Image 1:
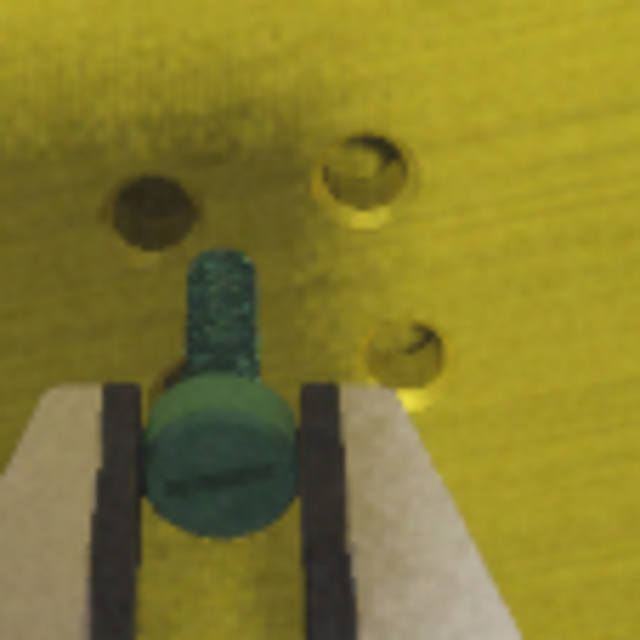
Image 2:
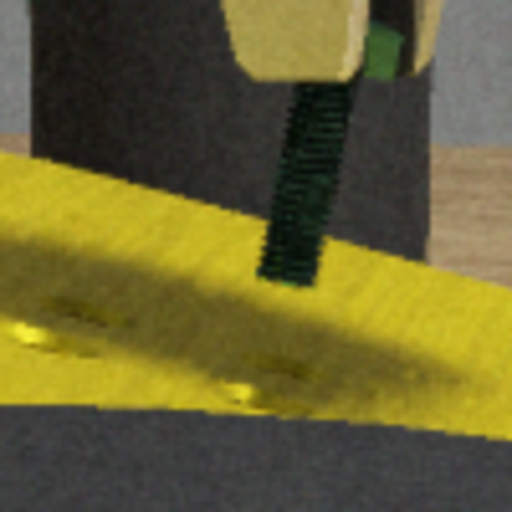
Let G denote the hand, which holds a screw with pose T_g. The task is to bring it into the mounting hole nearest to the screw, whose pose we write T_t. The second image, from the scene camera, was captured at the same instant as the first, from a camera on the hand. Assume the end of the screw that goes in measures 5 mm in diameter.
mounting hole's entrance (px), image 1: (152, 221)
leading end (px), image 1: (222, 276)
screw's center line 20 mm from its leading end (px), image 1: (220, 479)
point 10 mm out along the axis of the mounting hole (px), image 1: (148, 299)
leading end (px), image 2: (285, 282)
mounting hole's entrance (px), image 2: (285, 366)
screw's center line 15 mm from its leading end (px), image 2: (326, 84)
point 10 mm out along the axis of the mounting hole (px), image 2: (317, 240)
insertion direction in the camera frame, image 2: [-0.27, 0.94, 0.20]
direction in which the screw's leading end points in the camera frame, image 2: [-0.22, 0.96, 0.19]
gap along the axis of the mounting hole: 7.0 mm
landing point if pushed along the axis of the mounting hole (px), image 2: (262, 372)
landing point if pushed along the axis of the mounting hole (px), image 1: (222, 222)
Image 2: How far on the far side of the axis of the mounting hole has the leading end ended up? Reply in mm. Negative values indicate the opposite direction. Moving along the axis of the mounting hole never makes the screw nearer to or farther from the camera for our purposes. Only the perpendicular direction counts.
-4.7
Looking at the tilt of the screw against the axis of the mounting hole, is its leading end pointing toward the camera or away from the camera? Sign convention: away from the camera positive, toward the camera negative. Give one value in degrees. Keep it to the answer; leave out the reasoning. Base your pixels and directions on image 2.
-1
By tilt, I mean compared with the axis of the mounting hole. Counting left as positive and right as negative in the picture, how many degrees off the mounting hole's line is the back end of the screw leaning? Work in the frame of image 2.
3°
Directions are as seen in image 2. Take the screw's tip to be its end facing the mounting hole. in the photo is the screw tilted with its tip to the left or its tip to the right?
right
